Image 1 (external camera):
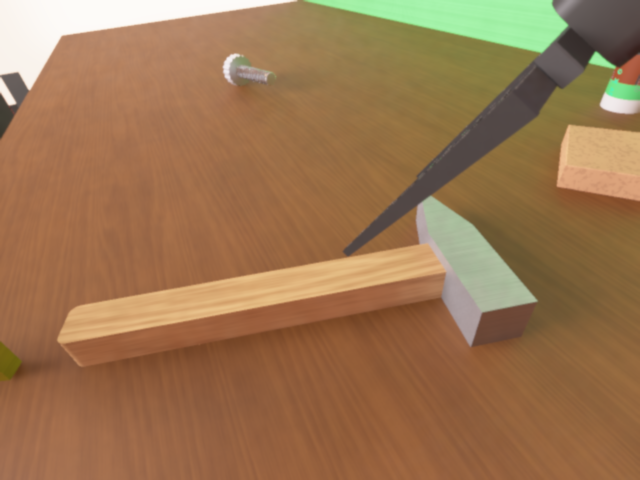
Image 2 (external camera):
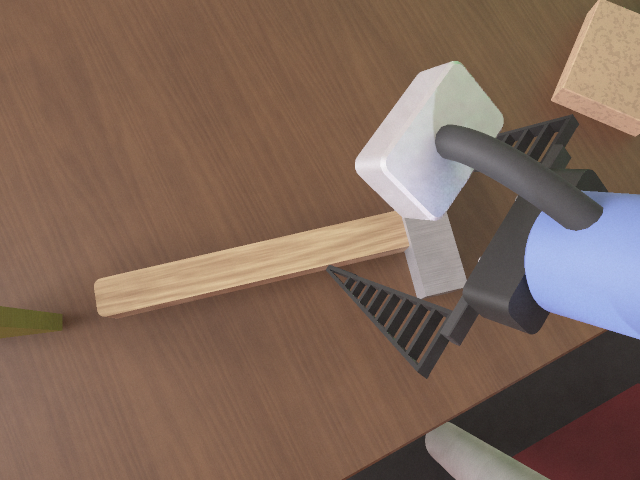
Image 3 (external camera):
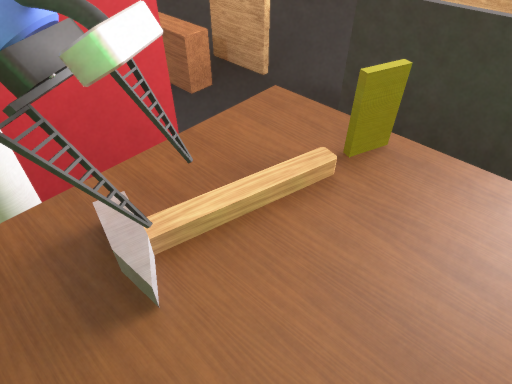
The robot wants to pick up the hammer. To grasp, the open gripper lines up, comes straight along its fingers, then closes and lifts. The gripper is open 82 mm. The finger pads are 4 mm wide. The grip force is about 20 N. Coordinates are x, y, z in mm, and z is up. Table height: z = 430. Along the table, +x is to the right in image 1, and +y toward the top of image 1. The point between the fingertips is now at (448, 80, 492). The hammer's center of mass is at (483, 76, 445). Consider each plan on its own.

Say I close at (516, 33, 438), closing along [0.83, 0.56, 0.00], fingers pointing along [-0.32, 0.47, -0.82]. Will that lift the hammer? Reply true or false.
false

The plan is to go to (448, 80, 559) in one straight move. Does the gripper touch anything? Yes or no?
No

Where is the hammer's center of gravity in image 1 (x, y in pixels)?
(439, 269)

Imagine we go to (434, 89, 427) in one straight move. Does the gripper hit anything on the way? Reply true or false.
true
